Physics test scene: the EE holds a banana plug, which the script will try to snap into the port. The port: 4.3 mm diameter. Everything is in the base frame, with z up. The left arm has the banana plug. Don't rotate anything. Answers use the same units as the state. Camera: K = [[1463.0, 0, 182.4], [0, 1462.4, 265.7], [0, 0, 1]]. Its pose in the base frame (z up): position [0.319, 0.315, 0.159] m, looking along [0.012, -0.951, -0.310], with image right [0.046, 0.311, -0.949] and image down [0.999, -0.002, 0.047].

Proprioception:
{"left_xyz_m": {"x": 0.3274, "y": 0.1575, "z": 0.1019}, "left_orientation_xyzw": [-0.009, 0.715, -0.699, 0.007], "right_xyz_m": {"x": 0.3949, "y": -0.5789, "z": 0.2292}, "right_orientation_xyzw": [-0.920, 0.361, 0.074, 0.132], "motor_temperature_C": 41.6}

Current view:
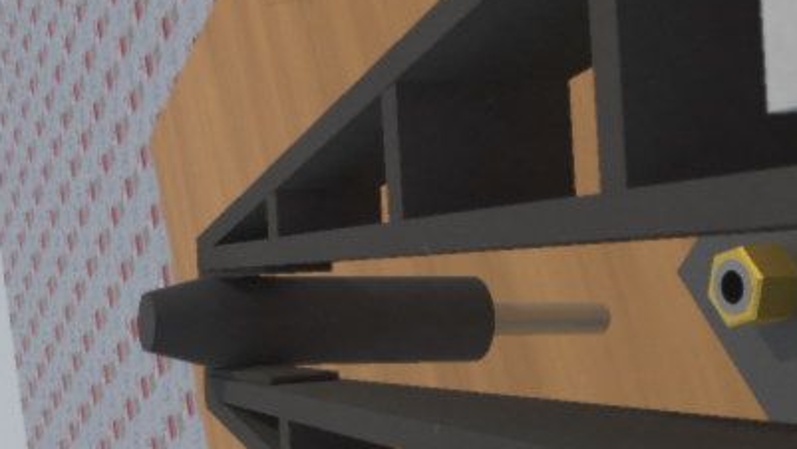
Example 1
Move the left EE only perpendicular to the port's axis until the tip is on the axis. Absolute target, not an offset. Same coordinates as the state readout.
{"x": 0.3244, "y": 0.1616, "z": 0.1019}
